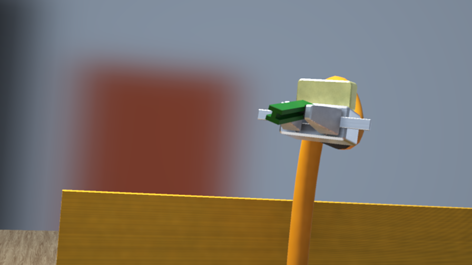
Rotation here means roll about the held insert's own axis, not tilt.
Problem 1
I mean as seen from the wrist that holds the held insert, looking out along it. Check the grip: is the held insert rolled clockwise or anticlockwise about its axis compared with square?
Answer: Anticlockwise

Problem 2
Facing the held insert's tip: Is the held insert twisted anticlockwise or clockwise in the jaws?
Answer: Clockwise
